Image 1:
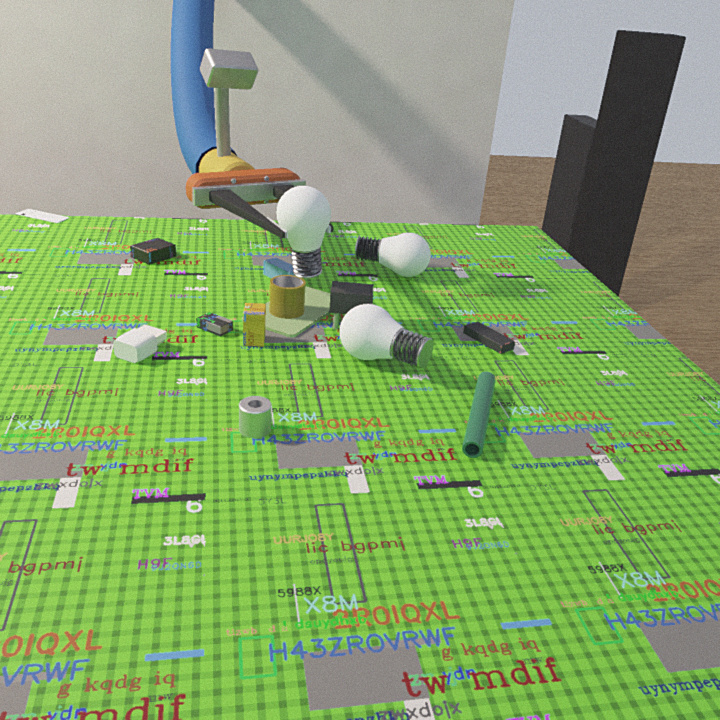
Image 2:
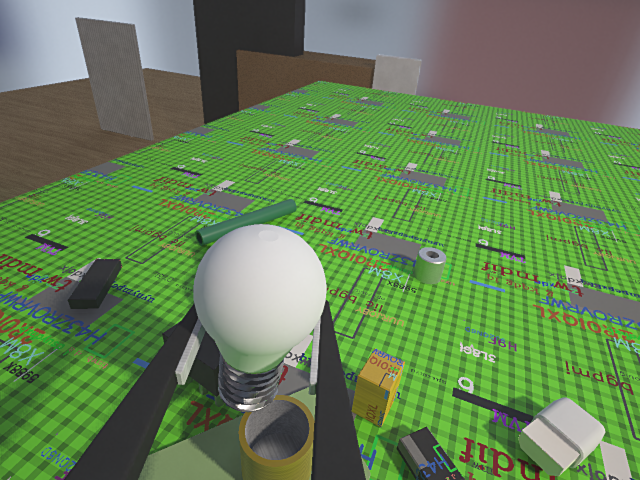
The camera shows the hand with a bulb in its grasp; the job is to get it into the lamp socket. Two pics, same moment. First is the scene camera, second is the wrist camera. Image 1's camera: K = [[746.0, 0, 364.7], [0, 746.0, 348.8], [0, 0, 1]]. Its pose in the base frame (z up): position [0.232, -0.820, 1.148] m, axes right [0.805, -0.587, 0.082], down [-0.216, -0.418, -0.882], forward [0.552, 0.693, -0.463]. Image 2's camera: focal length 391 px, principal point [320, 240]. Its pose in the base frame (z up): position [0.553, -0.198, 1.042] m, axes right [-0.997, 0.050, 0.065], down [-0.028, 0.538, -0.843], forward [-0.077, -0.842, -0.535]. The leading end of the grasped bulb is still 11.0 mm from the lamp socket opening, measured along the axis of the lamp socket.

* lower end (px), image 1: [307, 272]
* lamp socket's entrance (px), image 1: [287, 281]
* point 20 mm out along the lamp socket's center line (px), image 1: [288, 260]
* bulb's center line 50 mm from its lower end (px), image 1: [304, 218]
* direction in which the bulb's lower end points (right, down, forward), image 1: [0.02, 0.86, 0.51]
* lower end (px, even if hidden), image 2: [248, 386]
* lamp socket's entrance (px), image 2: [277, 427]
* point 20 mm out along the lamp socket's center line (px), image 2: [277, 397]
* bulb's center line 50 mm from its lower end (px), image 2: [260, 299]
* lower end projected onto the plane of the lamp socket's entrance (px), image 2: [249, 402]
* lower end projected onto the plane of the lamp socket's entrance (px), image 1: [307, 284]

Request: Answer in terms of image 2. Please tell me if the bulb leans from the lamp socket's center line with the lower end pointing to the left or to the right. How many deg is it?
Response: left, 7°

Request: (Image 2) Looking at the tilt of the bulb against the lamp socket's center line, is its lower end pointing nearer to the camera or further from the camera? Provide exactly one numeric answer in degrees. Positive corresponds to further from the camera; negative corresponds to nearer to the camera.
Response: +2

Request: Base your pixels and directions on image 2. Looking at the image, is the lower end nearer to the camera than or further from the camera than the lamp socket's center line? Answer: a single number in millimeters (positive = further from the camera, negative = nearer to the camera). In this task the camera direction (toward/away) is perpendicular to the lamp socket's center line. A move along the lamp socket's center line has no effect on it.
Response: +13

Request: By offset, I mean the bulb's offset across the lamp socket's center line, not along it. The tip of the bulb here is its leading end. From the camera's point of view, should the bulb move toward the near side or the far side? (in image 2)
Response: Toward the near side.

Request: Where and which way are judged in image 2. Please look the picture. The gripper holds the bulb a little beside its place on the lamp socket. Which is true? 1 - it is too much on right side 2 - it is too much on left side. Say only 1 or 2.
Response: 2

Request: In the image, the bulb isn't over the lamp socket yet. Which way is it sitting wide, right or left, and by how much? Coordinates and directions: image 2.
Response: Left, 12 mm
